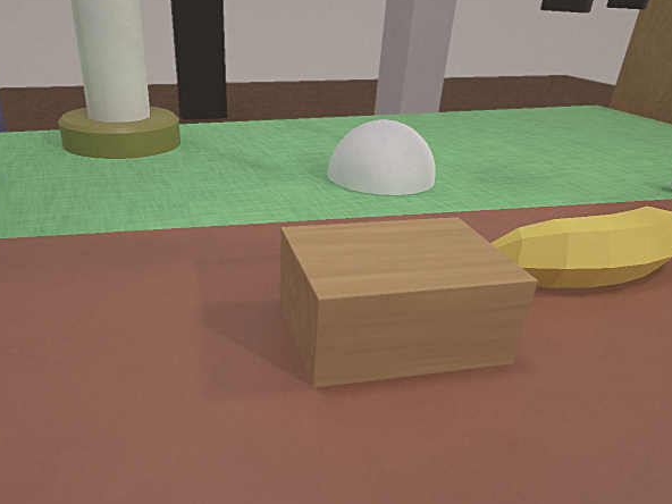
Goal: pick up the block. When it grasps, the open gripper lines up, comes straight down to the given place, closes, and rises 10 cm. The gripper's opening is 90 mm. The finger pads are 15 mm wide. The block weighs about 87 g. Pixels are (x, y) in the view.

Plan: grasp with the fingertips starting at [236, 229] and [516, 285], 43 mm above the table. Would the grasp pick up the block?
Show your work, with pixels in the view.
Way in: clear.
Between the pads: nothing. They close 10 mm short of it.
Answer: No
